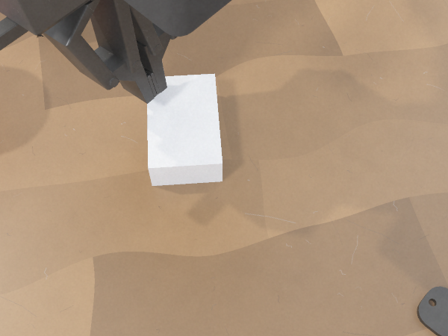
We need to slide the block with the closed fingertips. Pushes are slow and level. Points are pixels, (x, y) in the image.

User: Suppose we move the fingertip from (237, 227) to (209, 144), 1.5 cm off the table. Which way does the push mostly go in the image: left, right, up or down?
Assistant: up

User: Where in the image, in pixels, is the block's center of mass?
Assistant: (184, 128)

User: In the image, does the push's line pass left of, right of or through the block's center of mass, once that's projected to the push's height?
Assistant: Right of it

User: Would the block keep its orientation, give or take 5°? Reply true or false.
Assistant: false
